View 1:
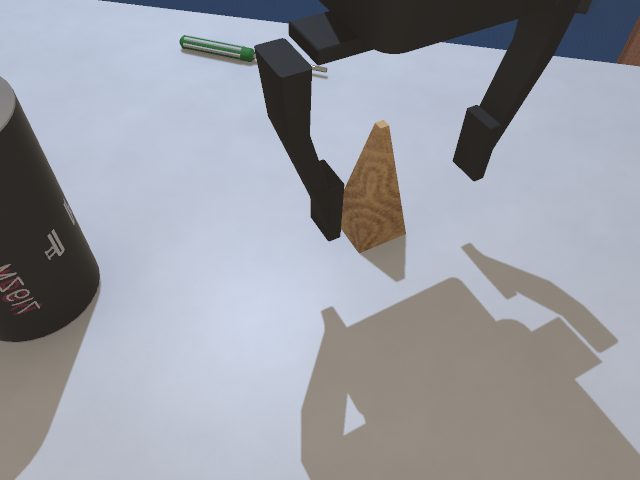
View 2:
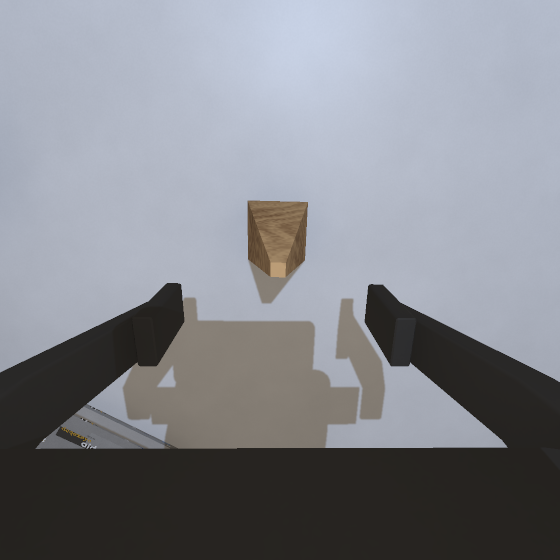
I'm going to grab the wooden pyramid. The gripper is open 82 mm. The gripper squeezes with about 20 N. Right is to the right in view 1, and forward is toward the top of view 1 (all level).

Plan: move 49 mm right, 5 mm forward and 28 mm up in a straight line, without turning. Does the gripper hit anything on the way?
No
